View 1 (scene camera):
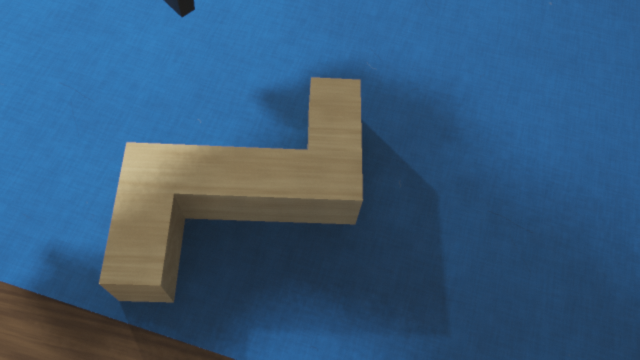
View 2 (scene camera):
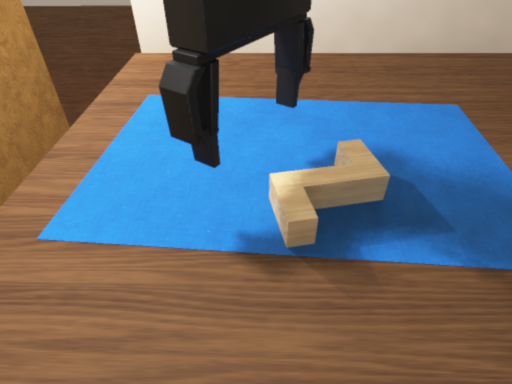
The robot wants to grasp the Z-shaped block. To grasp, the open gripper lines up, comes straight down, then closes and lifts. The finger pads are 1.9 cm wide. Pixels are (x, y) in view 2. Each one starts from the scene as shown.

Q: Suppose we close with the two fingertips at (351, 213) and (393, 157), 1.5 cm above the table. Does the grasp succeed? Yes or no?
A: No

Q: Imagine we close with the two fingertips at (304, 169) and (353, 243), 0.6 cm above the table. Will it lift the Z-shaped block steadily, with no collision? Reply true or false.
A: true

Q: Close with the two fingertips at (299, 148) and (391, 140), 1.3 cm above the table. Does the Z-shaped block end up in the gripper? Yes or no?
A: No

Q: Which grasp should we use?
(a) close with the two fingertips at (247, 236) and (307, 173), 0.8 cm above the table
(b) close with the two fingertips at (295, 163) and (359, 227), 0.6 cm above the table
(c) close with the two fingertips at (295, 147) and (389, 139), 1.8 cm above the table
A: (b)

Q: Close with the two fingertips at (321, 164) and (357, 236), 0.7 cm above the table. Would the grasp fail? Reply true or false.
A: false

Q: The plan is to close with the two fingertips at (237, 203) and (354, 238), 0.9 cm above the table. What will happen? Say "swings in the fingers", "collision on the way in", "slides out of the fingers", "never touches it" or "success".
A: success

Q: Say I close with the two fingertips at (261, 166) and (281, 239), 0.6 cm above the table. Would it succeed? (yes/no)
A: no

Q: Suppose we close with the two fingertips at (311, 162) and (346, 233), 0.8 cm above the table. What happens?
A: It's held firmly, and lifts cleanly.

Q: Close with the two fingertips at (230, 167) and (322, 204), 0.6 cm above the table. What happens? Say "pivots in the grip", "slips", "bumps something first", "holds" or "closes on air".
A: bumps something first

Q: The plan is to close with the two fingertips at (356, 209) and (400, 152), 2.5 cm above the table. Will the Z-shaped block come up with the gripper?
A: No

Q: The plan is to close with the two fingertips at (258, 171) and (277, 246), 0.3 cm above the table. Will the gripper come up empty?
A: Yes.

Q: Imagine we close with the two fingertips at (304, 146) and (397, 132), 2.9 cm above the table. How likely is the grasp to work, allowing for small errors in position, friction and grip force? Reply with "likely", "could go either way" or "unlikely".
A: could go either way
